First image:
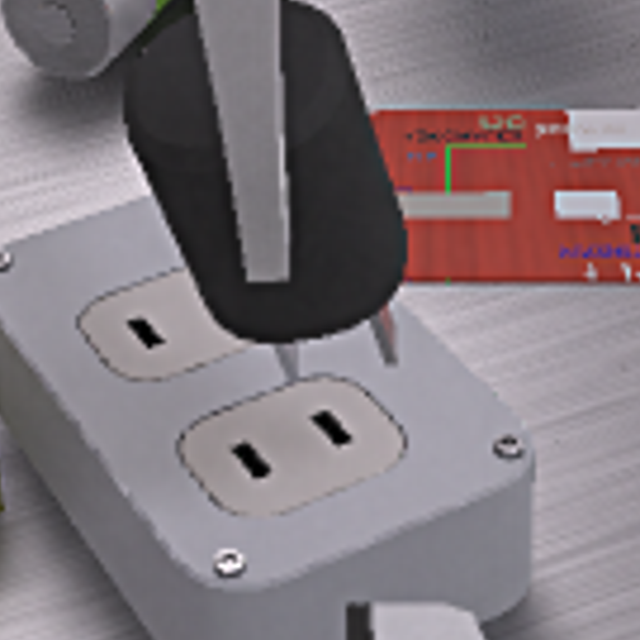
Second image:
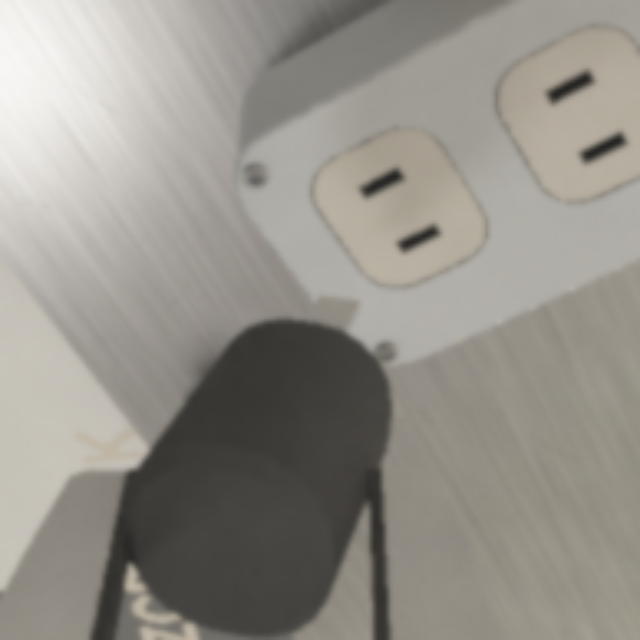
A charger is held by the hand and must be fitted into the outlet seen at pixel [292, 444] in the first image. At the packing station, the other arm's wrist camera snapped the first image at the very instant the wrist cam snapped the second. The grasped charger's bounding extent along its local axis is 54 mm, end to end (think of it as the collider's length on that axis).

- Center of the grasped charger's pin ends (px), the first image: (342, 354)
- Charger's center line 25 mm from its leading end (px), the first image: (294, 233)
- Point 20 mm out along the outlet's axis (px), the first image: (284, 328)
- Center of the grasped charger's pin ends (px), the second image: (339, 339)
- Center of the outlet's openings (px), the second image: (400, 211)
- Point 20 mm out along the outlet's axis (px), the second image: (408, 282)
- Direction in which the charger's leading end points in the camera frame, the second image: [0.26, -0.35, 0.90]
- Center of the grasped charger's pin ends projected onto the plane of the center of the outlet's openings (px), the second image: (336, 251)
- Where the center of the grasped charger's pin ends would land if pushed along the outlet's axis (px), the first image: (348, 495)
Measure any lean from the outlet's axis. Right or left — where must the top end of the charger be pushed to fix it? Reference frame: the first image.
It must be pushed to the right.
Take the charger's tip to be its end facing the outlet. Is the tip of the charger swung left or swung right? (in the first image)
It's swung right.
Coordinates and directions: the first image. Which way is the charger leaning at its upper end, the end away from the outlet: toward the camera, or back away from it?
Toward the camera
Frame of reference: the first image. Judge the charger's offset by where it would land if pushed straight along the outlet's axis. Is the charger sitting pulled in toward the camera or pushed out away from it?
Pulled in toward the camera, 10.9 mm.
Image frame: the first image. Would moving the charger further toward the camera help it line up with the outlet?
No
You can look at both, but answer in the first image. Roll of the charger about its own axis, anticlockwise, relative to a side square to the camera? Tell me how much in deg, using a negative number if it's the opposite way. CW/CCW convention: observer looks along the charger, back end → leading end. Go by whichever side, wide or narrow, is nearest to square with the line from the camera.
-16
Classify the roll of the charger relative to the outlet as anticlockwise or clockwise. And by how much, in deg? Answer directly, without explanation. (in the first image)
Clockwise, 30°
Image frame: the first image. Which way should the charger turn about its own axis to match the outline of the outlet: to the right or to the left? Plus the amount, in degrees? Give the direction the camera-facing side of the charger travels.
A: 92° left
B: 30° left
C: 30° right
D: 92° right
C
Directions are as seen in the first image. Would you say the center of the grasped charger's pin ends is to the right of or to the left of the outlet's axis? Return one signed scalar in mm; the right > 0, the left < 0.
+7.3
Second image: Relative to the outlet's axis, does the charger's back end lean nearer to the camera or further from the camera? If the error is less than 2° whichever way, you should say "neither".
Nearer
